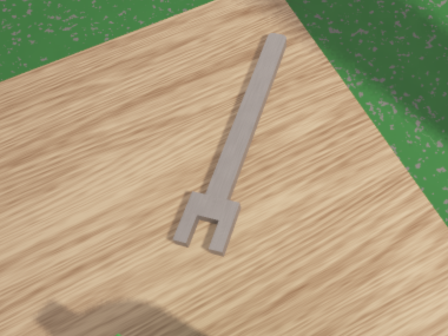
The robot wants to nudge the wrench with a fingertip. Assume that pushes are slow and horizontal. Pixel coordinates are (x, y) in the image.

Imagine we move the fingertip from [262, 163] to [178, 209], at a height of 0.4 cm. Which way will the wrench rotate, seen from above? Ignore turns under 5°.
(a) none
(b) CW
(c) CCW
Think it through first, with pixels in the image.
In the image, it goes mostly left.
The center of mass is at [239, 140].
The push's line passes below the center of mass.
Pushing left, below the center of mass, turns it clockwise.
Answer: b
